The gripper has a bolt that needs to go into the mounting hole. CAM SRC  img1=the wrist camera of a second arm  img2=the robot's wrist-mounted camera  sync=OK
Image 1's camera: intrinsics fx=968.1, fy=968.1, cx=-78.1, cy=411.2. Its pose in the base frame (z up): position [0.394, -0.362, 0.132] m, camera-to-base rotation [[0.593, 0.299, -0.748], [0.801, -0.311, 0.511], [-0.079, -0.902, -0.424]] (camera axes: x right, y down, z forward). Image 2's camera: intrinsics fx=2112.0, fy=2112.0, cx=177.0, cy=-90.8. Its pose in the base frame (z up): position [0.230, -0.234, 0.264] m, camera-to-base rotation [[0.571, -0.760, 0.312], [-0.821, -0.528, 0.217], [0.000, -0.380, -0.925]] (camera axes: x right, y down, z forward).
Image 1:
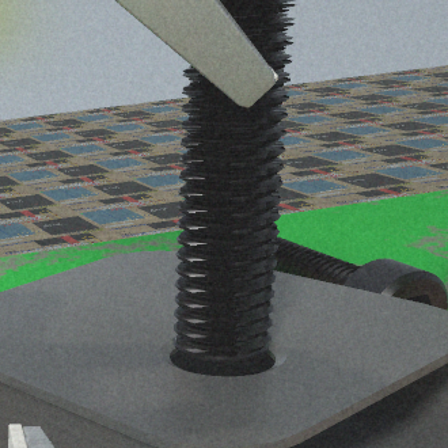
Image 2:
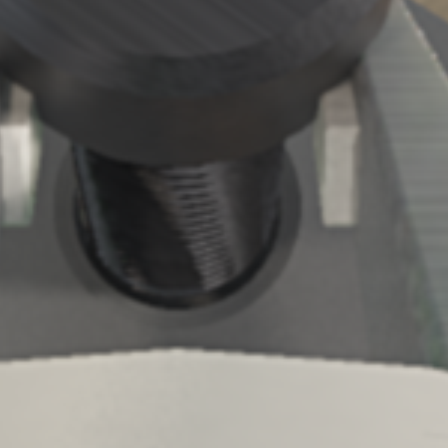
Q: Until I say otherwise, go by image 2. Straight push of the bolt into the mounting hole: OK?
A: Yes. It's lined up and straight, so slide it straight in.
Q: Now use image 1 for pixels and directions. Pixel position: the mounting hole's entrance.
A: (222, 352)
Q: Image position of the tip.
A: (220, 346)
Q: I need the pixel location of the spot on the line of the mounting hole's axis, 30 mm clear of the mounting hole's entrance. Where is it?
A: (230, 212)
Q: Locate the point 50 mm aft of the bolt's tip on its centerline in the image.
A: (234, 101)
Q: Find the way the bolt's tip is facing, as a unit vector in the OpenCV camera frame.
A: [0.08, 0.90, 0.42]
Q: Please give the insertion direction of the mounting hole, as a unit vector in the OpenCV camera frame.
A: [0.08, 0.90, 0.42]
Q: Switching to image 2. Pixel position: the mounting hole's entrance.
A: (177, 204)
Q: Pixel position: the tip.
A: (177, 204)
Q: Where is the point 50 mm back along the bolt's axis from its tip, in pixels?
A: (177, 48)
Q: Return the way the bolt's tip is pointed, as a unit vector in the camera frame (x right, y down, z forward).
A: [0.00, 0.38, 0.93]
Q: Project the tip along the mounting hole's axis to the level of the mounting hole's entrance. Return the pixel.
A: (177, 207)
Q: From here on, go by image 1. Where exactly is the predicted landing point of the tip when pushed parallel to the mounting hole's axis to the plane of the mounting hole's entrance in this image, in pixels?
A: (220, 352)
